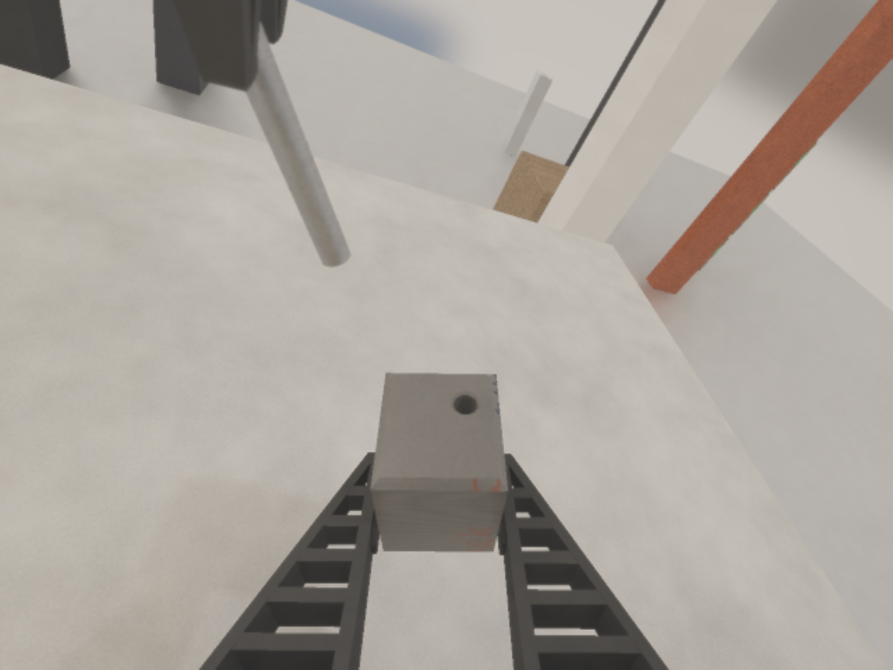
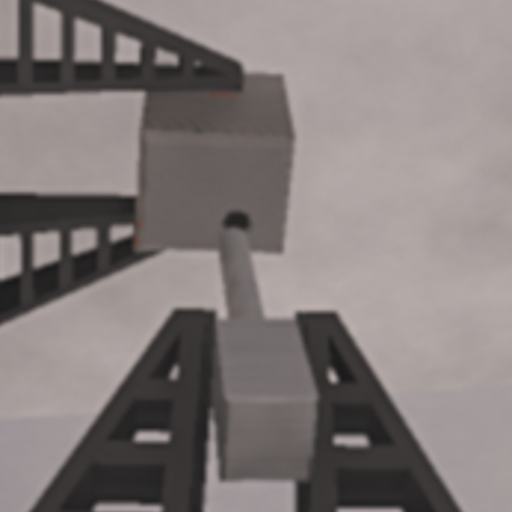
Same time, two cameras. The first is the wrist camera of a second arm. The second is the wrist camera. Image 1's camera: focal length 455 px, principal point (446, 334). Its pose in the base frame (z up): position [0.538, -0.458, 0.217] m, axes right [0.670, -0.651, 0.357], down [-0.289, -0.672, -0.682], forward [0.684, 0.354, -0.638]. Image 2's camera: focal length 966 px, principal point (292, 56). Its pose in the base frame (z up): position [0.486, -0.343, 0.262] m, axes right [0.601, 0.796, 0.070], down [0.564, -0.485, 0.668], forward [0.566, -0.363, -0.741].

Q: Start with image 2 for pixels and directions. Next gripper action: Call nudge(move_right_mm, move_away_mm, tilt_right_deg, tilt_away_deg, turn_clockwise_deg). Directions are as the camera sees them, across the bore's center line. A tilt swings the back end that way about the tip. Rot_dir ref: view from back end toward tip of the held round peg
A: nudge(0.8, 21.5, -3, 12, 0)

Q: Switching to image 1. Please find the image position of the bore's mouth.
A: (465, 403)

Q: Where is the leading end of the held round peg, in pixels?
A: (337, 259)

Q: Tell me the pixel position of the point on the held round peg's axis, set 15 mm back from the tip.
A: (296, 162)

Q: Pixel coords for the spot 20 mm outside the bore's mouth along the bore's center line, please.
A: (470, 337)

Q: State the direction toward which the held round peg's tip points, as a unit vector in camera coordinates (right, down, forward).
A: [0.19, 0.72, 0.67]

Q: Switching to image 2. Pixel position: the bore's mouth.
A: (236, 224)

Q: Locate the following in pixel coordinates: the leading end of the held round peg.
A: (232, 241)

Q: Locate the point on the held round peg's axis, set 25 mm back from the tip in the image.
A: (246, 317)

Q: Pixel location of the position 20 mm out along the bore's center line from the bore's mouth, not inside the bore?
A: (239, 285)

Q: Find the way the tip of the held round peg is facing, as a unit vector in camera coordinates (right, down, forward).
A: [-0.13, -0.18, 0.98]

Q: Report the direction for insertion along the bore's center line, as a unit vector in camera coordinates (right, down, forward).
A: [-0.08, -0.37, 0.92]

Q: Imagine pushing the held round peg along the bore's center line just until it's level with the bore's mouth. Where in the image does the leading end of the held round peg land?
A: (226, 123)

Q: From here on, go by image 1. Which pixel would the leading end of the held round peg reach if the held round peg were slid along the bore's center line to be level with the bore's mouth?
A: (365, 414)
